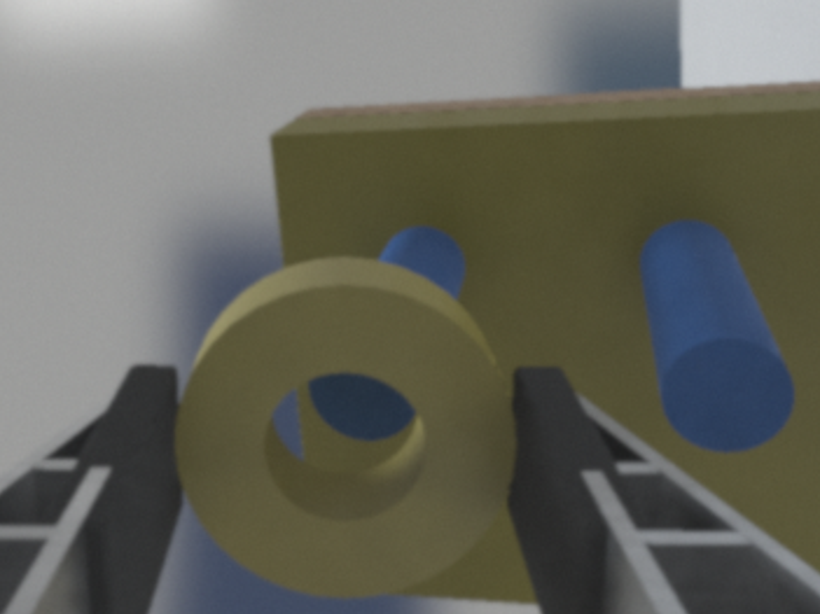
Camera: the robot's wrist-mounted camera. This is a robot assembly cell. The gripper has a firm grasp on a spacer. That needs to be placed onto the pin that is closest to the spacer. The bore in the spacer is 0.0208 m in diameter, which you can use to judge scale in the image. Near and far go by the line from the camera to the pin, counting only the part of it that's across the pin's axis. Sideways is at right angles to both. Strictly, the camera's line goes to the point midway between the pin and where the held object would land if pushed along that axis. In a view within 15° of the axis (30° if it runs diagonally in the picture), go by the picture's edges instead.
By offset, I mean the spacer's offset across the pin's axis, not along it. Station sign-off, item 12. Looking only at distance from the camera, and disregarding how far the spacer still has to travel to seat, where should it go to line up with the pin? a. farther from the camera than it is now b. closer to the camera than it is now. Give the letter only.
a

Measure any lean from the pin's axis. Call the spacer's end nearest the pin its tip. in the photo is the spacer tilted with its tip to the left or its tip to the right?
left

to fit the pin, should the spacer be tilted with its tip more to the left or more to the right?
right

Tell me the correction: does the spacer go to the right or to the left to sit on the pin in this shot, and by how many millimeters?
To the right, 1.4 millimeters

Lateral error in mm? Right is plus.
-1.4 mm

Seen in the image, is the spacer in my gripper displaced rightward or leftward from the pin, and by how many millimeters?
Leftward, 1.4 mm

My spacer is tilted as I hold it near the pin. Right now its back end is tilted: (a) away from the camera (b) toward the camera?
b

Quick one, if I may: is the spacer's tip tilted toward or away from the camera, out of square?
Away

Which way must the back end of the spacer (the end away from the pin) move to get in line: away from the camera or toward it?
Away from the camera
